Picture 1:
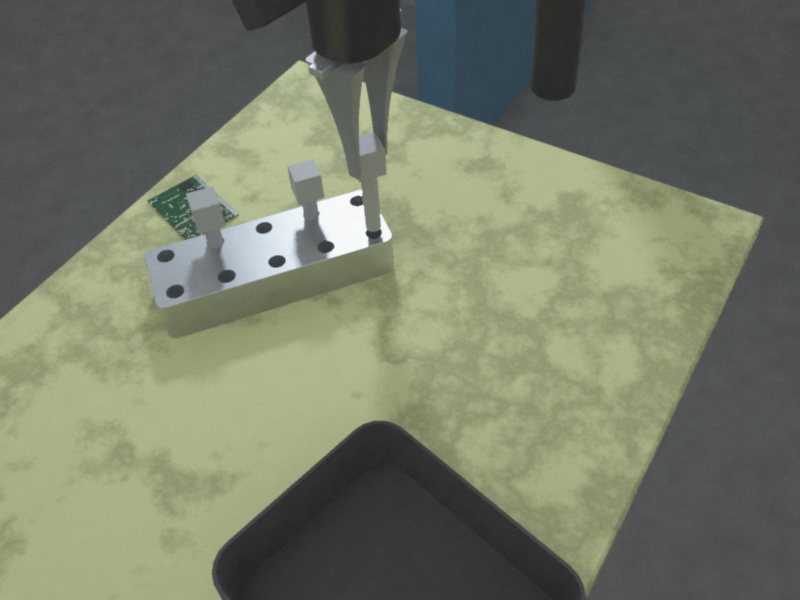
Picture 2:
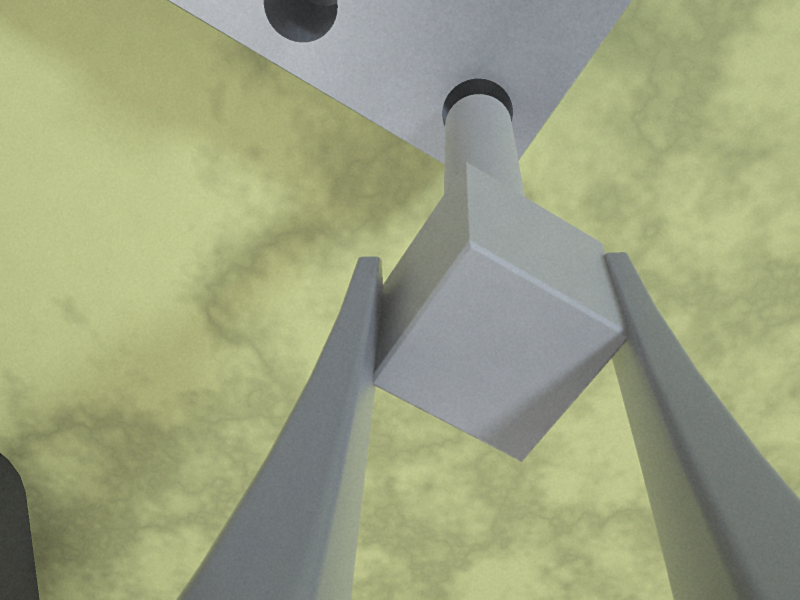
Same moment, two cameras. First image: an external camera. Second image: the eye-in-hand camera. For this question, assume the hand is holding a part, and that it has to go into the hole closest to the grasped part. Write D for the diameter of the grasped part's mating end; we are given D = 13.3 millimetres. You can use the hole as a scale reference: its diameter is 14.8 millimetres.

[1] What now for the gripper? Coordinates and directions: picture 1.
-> It's lined up and straight, so push it straight in.

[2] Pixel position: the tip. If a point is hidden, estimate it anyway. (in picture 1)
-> (373, 225)

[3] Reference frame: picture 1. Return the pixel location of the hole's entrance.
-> (373, 232)

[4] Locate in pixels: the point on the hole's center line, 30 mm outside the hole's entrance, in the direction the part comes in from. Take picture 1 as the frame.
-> (371, 206)

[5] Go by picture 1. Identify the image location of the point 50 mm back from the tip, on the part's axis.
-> (369, 180)

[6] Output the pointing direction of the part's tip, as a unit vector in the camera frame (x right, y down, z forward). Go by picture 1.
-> [0.04, 0.65, 0.76]

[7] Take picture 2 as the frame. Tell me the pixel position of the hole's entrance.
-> (477, 113)

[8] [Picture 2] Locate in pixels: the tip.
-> (478, 126)

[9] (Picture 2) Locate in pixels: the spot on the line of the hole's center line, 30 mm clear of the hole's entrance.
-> (481, 164)

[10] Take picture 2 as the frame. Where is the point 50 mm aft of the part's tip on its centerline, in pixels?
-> (486, 231)

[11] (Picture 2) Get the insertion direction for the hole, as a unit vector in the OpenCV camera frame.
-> [0.04, -0.48, 0.87]

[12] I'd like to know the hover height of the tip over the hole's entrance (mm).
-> 8.0 mm

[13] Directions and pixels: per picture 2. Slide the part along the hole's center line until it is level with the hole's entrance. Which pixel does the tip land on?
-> (477, 114)

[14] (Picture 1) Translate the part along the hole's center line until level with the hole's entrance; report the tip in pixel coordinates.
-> (373, 232)
